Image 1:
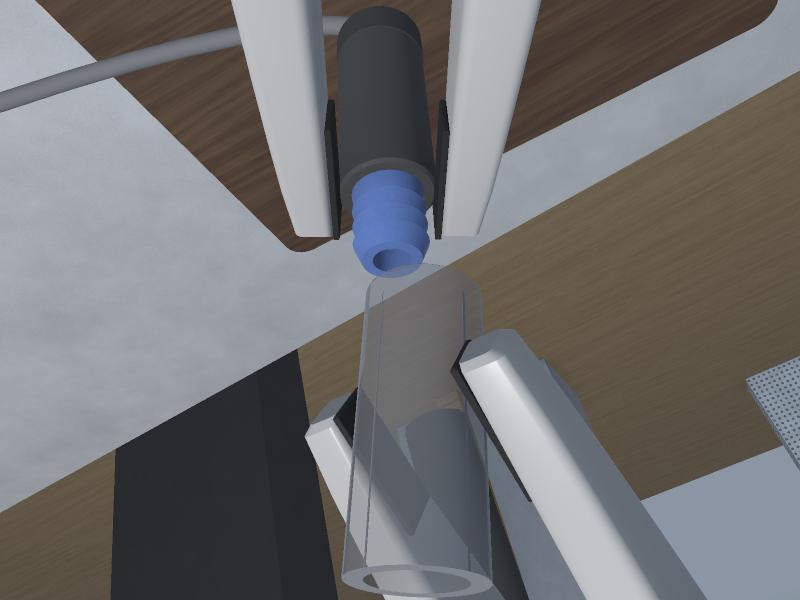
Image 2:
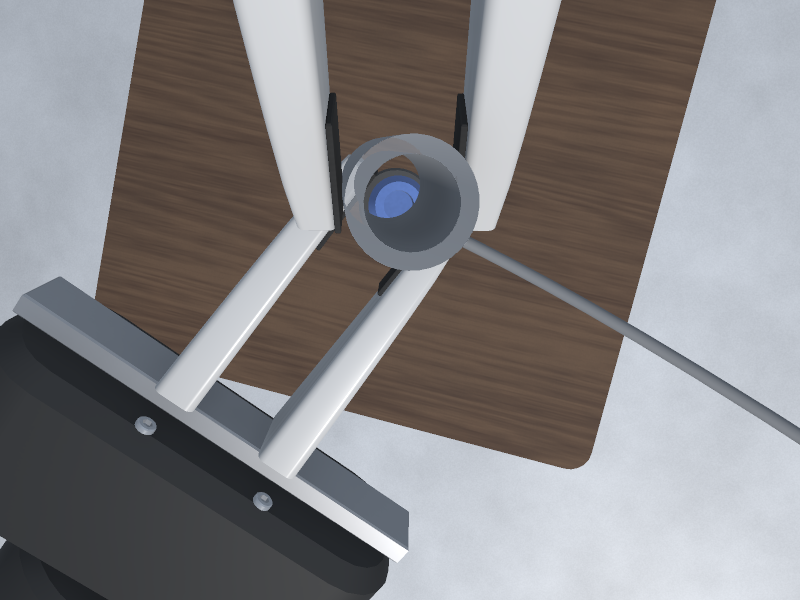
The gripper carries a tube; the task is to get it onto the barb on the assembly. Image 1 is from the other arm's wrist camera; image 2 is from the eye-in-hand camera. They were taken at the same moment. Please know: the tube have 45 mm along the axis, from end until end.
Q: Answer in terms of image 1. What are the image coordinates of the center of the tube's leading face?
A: (423, 298)
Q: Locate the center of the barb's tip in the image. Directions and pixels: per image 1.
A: (392, 260)
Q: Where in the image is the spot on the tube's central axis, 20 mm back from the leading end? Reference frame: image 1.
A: (420, 404)
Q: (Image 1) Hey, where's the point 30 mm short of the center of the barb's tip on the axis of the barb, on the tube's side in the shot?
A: (402, 423)
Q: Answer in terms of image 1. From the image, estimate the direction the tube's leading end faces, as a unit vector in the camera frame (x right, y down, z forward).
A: [0.04, -0.82, 0.57]
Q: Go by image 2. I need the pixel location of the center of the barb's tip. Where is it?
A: (398, 205)
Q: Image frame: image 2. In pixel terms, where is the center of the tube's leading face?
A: (387, 184)
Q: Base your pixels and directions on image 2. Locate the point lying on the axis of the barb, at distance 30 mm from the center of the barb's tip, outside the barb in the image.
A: (407, 205)
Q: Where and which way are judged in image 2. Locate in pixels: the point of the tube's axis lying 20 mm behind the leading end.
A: (395, 191)
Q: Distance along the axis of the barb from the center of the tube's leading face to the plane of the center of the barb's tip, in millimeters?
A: 7 mm
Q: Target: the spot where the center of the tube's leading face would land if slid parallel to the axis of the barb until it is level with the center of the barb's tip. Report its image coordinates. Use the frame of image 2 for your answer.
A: (386, 185)
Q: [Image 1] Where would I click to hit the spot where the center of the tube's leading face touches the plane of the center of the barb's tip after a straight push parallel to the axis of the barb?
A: (420, 265)
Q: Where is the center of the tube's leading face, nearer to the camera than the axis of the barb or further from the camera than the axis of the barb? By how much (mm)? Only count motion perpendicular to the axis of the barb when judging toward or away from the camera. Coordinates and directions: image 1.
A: 2 mm further
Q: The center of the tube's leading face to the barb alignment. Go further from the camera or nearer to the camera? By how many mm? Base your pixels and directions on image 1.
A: 2 mm nearer
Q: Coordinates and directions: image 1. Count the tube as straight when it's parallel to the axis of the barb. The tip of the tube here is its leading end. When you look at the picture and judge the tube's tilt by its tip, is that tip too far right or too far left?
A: The tip is too far right.
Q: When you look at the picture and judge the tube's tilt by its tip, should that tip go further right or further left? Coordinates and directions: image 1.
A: The tip should go further left.
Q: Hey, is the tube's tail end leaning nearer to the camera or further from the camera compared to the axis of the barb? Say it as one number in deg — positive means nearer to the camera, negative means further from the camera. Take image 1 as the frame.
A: +2.7
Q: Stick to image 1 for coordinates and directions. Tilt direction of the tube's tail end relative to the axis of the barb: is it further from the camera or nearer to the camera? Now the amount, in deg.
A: 2.7° nearer
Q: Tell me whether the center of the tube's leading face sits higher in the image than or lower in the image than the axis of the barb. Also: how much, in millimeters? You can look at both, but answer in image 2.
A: 4 mm higher
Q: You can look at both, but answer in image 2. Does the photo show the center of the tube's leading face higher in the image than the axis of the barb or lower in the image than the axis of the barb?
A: higher
